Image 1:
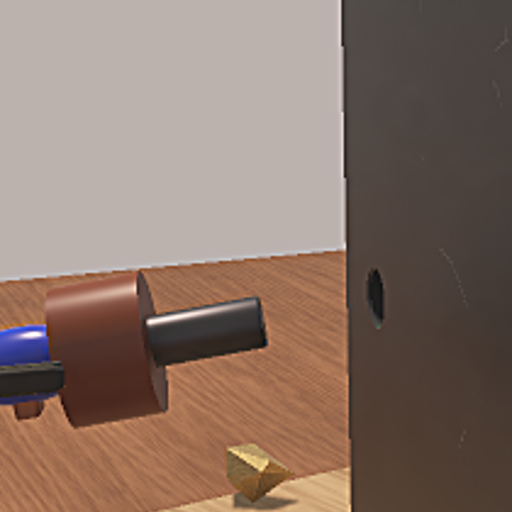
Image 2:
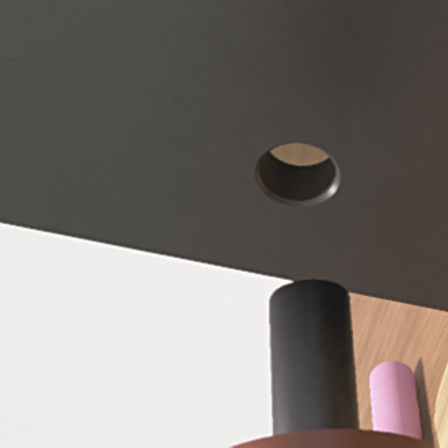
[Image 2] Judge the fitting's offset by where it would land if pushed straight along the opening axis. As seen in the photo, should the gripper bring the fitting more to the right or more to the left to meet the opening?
It should bring it more to the left.
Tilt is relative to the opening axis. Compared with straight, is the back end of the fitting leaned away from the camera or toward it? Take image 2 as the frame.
Away from the camera
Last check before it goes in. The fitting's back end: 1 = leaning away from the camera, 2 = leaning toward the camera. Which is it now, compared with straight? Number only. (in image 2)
1
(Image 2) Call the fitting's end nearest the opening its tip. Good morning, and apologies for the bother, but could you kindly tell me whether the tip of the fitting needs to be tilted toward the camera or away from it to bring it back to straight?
Away
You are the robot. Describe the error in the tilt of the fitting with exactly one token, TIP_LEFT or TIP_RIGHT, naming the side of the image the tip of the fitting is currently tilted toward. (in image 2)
TIP_LEFT
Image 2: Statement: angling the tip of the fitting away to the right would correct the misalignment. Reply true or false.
true
